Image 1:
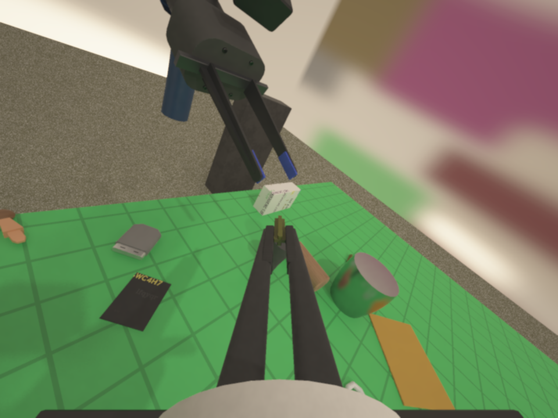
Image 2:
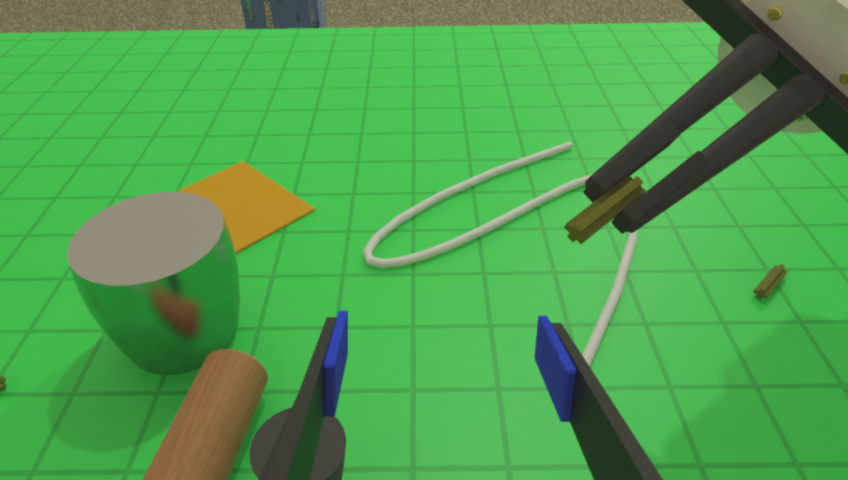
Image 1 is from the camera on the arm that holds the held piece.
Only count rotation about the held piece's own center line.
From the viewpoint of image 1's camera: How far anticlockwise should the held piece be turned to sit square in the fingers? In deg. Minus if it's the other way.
6
